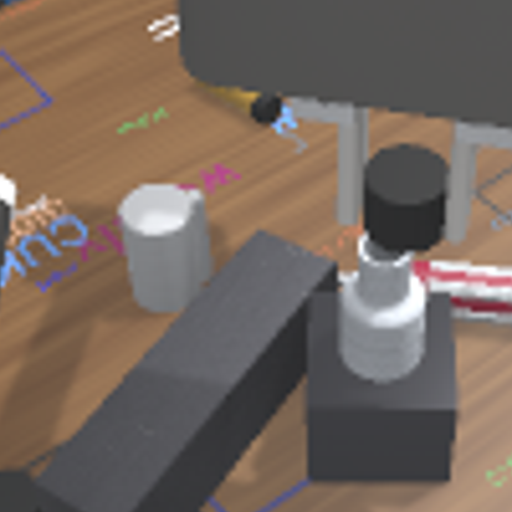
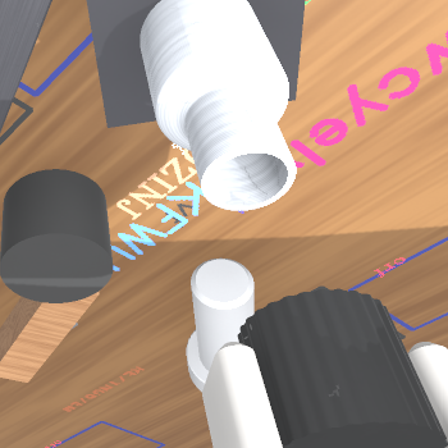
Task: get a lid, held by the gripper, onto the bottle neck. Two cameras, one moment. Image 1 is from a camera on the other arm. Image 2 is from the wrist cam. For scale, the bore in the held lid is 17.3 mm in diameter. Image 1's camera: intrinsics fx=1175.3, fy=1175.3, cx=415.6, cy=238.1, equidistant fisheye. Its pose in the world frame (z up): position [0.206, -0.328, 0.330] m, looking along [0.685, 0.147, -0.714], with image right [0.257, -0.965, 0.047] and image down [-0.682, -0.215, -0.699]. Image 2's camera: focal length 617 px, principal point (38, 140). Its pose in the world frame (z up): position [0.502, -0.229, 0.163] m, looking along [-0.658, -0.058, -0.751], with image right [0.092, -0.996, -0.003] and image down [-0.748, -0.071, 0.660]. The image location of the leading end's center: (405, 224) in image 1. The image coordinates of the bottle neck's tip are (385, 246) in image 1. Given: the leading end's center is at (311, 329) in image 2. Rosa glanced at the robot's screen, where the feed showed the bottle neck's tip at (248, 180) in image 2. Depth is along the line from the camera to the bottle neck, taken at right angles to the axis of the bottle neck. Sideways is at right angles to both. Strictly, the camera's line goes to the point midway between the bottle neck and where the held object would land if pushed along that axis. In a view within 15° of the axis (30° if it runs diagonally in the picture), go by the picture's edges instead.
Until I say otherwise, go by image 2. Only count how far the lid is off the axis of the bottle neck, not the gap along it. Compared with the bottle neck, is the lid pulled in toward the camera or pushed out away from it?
Pushed out
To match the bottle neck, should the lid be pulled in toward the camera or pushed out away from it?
Pulled in
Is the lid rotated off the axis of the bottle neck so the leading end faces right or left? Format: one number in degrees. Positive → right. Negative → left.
1
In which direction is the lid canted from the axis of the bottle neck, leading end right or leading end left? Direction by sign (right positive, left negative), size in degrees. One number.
1
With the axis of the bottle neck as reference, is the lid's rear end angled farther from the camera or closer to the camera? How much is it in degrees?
1° farther
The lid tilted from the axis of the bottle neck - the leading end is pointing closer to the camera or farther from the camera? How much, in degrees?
1° closer
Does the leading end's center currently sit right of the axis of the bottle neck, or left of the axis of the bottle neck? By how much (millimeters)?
1.2 mm right
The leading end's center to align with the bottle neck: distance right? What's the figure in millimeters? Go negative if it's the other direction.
-1.2
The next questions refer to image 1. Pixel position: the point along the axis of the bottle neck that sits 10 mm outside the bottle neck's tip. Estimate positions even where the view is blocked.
(386, 221)
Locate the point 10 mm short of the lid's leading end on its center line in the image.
(406, 197)
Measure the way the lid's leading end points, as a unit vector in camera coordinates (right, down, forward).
[-0.04, 0.68, 0.73]
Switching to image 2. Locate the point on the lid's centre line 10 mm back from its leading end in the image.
(333, 392)
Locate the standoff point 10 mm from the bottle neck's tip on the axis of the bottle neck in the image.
(264, 225)
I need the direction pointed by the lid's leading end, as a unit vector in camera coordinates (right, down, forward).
[0.01, -0.68, 0.73]
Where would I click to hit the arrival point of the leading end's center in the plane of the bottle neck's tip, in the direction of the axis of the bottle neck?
(272, 224)
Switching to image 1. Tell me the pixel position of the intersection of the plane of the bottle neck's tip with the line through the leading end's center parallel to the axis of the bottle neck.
(401, 278)
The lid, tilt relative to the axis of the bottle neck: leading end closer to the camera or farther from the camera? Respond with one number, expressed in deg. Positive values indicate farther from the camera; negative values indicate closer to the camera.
2
